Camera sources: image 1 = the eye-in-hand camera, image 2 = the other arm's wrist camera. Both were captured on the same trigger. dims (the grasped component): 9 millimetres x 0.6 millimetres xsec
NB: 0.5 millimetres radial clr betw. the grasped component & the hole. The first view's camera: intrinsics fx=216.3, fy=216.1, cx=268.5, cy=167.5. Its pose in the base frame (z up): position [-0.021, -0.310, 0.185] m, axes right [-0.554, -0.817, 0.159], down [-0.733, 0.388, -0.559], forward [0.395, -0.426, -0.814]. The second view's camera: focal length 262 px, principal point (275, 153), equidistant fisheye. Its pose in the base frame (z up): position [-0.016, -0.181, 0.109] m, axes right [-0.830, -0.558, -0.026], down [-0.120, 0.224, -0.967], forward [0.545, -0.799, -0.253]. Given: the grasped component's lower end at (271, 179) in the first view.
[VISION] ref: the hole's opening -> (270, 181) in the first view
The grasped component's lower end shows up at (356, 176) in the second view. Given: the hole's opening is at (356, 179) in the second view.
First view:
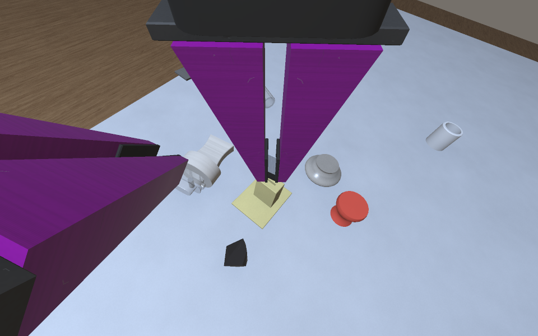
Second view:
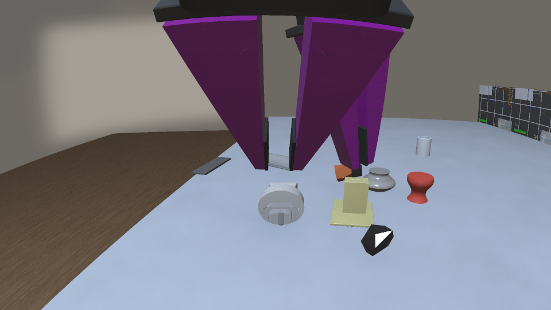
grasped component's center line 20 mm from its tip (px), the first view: (272, 166)
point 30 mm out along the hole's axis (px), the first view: (277, 160)
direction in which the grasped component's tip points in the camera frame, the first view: [-0.01, 0.53, 0.85]
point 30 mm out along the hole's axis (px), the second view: (358, 145)
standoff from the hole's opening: 3 mm
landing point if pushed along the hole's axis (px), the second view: (356, 179)
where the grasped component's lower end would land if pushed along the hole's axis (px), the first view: (271, 181)

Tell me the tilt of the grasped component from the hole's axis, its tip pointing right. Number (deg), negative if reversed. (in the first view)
8

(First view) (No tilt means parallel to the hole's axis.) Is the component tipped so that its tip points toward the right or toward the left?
Its tip points toward the right.

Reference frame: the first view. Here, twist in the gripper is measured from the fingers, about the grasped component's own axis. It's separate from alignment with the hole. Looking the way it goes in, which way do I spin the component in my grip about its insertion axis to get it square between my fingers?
Counterclockwise

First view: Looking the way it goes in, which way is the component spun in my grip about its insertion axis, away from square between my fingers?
Clockwise

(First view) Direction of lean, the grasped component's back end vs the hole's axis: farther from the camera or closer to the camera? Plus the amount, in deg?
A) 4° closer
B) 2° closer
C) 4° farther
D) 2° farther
A

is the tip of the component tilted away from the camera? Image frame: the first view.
yes
